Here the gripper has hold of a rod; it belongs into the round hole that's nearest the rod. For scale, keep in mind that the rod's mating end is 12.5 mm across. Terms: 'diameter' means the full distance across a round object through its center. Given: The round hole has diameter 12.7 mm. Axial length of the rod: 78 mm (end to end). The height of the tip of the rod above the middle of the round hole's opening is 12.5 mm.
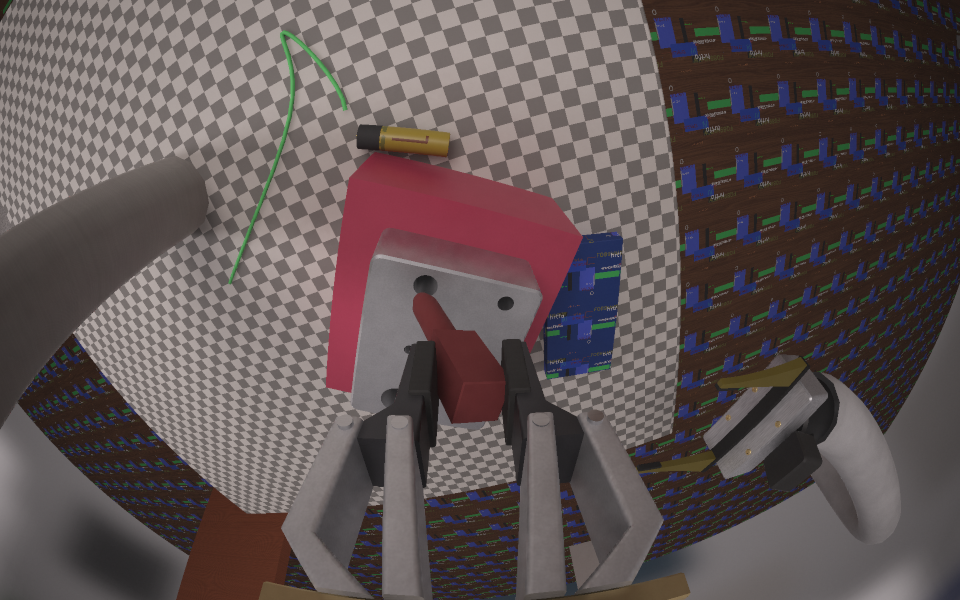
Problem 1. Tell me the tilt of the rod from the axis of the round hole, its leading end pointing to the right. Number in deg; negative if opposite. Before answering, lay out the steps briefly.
Leading end at (421, 300)
50 mm back along its center line: (454, 357)
If it were straight, that would be at (414, 370)
The difference has a component of 38.4 px to the right
At about 2.64 px/mm, that's 38.4 / 2.64 = 14.5 mm
Its back end leans asin(14.5 / 50) = 17° that way, so its leading end points to the left
Answer: -17
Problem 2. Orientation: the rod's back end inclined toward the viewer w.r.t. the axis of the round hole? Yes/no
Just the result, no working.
yes
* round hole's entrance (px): (425, 286)
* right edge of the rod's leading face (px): (430, 300)
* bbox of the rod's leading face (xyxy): [413, 292, 430, 308]
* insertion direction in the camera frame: [-0.05, -0.54, 0.84]
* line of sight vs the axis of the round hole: 30 degrees
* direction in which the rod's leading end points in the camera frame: [-0.35, -0.43, 0.83]
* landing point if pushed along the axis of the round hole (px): (423, 287)
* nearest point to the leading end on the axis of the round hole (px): (424, 298)
